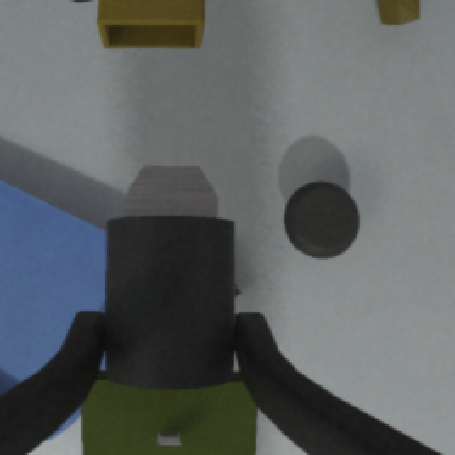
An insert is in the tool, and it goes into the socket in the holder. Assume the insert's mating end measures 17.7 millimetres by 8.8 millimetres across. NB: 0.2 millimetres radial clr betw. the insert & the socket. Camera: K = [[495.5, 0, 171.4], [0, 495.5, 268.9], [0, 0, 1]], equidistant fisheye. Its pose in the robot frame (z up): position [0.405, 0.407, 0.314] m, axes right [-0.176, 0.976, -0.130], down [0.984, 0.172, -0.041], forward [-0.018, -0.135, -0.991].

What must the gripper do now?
Move the insert 4.4 mm to the left and 3.3 mm nearer to the camera. Then guide it straight in.
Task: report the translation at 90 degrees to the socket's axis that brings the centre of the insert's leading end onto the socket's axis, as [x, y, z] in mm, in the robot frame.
[0.7, -3.7, 3.9]
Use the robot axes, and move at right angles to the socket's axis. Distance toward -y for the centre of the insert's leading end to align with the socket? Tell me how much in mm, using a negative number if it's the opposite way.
3.7
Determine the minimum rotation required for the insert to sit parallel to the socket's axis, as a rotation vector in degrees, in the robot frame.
[0, 0, 0]
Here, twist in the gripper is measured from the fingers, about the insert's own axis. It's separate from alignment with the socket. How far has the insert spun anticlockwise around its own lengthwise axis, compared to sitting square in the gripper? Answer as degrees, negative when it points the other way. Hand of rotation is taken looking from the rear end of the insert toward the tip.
0
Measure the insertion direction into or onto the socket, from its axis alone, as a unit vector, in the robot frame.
[-0.99, -0.17, 0.03]
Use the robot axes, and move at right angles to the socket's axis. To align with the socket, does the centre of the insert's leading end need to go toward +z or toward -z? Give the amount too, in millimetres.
+z, 3.9 mm
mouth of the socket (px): (151, 35)
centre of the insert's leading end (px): (171, 168)
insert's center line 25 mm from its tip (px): (170, 296)
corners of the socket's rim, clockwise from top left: (104, 25), (197, 25), (194, 46), (109, 46)
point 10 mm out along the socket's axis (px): (150, 79)
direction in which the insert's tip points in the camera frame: [0.01, -1.00, 0.01]
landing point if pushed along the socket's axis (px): (172, 43)
